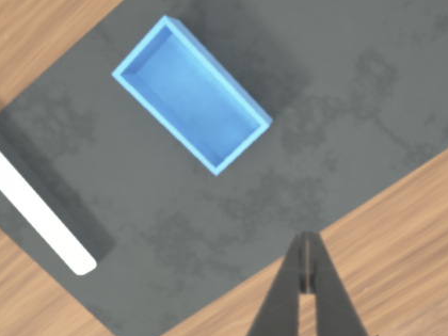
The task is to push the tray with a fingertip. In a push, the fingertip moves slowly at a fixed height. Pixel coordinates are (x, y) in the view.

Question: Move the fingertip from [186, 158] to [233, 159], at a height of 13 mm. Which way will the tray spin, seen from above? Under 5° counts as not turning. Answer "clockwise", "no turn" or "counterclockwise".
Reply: counterclockwise
